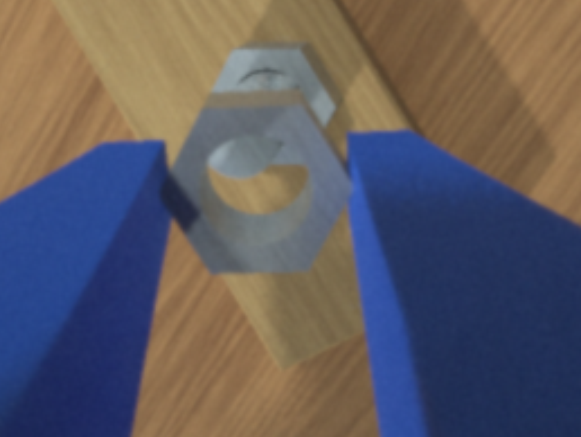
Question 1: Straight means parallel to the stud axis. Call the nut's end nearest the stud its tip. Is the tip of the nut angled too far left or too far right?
Too far left
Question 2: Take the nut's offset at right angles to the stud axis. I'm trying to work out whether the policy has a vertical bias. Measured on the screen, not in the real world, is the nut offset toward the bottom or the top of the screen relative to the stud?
Bottom
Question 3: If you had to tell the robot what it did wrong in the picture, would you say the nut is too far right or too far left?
I'd say it's too far right.
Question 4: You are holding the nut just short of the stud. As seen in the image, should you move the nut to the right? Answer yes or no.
No
